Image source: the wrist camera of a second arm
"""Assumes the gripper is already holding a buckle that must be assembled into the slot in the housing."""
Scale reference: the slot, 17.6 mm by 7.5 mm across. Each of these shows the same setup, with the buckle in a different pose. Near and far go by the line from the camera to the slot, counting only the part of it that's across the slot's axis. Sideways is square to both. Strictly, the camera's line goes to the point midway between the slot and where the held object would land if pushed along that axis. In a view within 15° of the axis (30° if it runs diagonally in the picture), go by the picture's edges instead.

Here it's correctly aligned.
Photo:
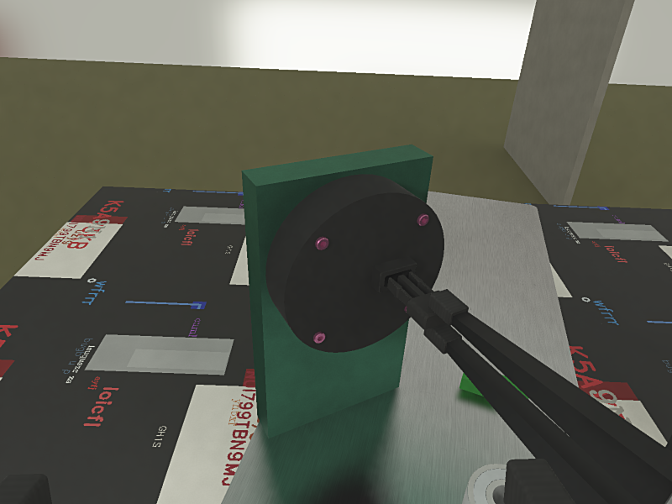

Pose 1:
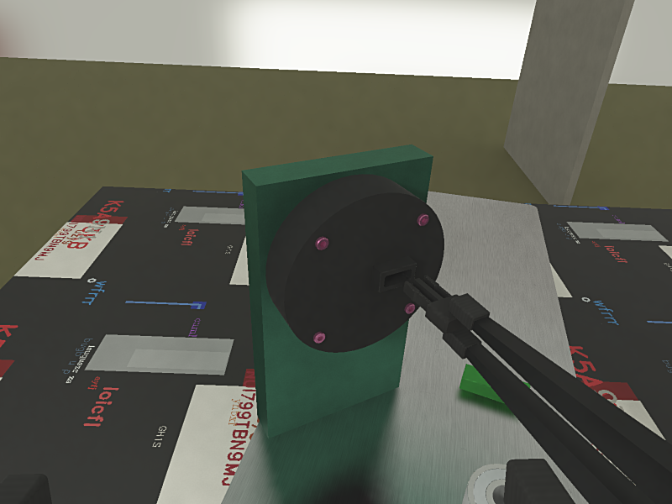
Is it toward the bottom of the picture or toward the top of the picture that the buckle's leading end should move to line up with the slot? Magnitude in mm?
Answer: down, 4.2 mm

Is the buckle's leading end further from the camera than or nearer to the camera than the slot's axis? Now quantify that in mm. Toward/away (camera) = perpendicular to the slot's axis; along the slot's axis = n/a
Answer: further, 4.0 mm

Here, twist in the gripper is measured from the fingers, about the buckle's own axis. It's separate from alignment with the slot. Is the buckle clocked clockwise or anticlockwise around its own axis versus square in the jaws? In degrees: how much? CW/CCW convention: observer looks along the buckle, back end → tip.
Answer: clockwise, 2 deg

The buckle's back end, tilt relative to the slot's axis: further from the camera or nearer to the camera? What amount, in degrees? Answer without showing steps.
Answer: further, 3 deg

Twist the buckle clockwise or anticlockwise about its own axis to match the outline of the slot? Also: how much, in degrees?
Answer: anticlockwise, 2 deg
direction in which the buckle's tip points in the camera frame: [-0.51, -0.49, 0.71]

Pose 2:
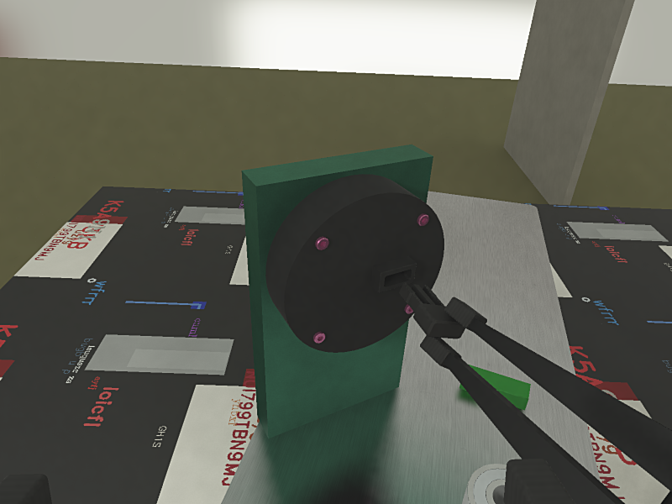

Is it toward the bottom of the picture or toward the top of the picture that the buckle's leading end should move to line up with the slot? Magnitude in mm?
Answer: down, 1.2 mm

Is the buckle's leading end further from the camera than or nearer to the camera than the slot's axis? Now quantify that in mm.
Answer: further, 1.1 mm

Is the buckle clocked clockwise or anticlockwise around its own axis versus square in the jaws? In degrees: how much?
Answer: anticlockwise, 18 deg

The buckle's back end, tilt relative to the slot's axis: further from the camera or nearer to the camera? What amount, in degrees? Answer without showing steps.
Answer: nearer, 8 deg

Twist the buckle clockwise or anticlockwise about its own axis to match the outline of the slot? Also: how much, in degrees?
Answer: anticlockwise, 18 deg
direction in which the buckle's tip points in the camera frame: [-0.32, -0.48, 0.82]

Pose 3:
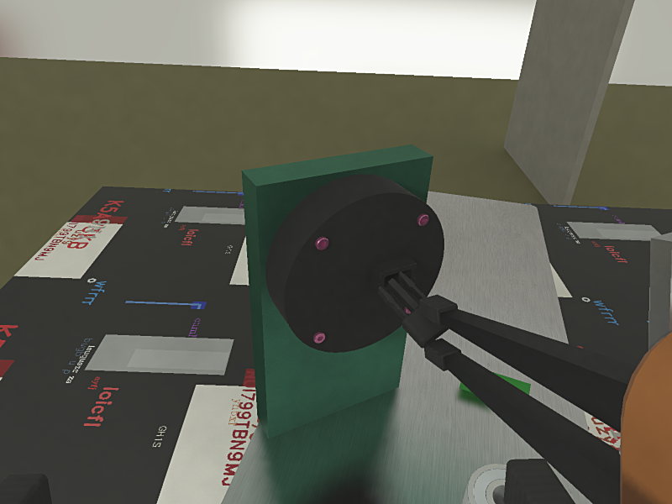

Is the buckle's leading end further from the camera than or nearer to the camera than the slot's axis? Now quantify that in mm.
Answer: nearer, 14.0 mm

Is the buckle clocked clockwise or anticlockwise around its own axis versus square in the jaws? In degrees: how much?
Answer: anticlockwise, 25 deg

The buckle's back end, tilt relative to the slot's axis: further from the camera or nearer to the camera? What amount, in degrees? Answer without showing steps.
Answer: further, 19 deg

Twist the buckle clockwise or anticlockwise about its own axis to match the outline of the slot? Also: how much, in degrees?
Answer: clockwise, 20 deg
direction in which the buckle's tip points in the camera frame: [-0.59, -0.65, 0.48]
